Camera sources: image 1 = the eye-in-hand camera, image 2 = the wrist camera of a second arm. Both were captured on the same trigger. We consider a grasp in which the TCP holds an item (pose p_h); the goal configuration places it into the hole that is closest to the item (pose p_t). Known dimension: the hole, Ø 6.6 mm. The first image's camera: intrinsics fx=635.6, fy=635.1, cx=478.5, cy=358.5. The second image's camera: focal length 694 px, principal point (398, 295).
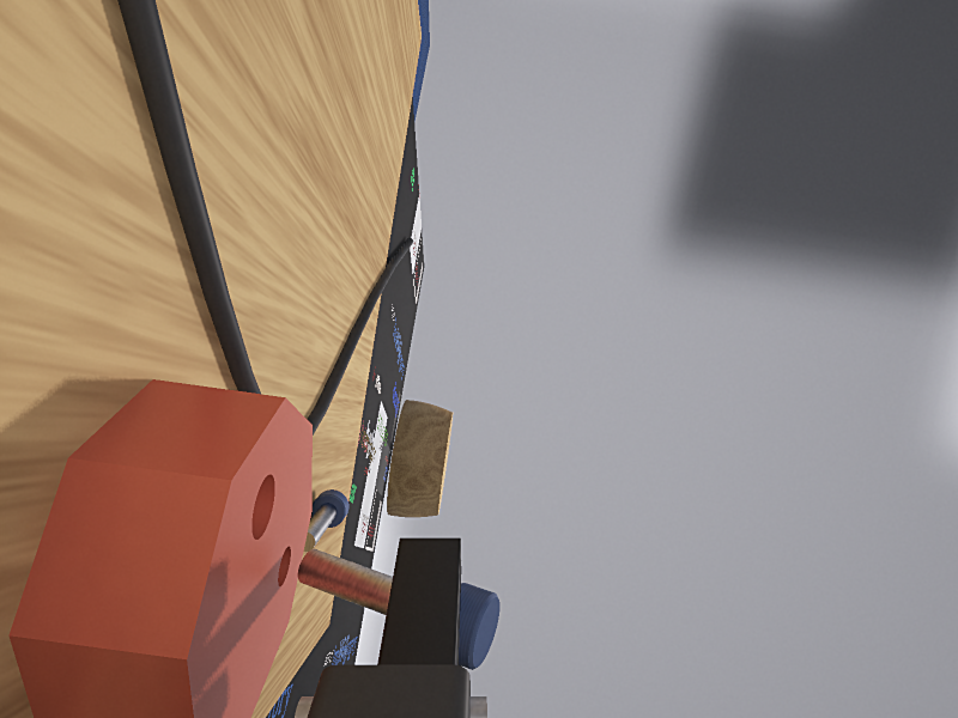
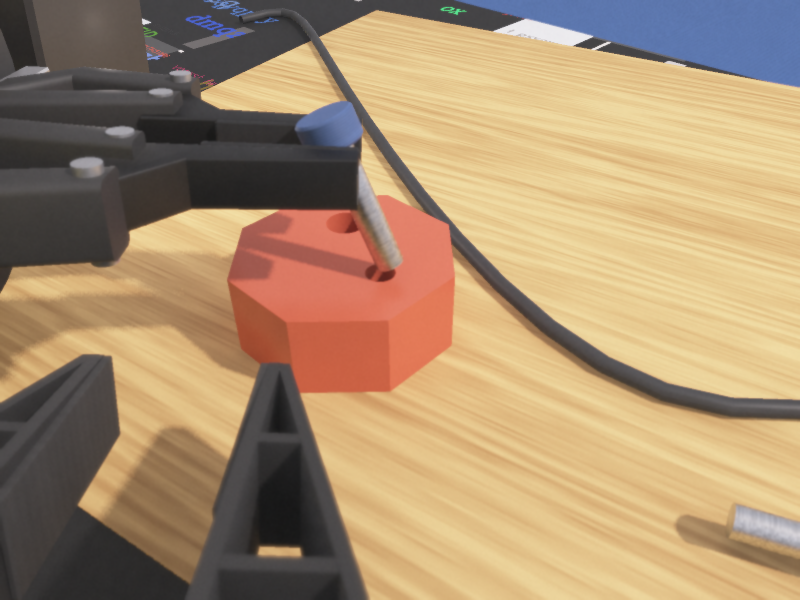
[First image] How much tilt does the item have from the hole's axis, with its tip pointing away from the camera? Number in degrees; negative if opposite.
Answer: +20

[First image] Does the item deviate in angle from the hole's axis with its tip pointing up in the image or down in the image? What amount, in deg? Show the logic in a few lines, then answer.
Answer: Tip at (308, 566)
30 mm back along its center line: (466, 624)
If it were straight, that would be at (480, 589)
The difference has a component of 34.9 px down in the image
At about 6.52 px/mm, that's 34.9 / 6.52 = 5.4 mm
Its rear end leans asin(5.4 / 30) = 10° that way, so its tip points up in the image
Answer: 10° up

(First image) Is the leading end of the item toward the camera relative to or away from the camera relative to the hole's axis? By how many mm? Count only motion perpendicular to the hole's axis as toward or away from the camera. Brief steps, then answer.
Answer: The first image: tip at (308, 566), hole at (284, 566)
The second image: tip at (390, 263), hole at (380, 272)
Let g be the gap along the axis, d the offset away from the first image's camera, and s the offset downward in the first image
s ≈ -0.6 mm
In the first image it looks 4.0 mm out along the axis: 0.97 g + 0.23 d = 4.0
In the second image it looks 2.1 mm across the axis (right is positive): 0.67 d - 0.75 s = 2.1
Solving: g = 3.5 mm, d = 2.5 mm
Answer: 2.5 mm away

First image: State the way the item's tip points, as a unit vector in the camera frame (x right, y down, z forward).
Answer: [-0.91, -0.18, 0.36]

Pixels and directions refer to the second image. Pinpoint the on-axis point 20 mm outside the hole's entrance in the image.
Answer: (377, 189)

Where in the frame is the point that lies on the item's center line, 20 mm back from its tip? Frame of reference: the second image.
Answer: (351, 178)

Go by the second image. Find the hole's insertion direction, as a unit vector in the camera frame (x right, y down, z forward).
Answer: [0.01, 0.78, 0.62]

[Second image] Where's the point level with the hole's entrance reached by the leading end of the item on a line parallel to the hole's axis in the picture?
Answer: (390, 276)

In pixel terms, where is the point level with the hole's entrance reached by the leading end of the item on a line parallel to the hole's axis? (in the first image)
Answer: (288, 563)

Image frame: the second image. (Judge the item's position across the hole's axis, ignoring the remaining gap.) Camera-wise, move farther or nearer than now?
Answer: Farther

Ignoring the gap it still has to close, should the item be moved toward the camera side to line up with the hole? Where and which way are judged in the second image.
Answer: No
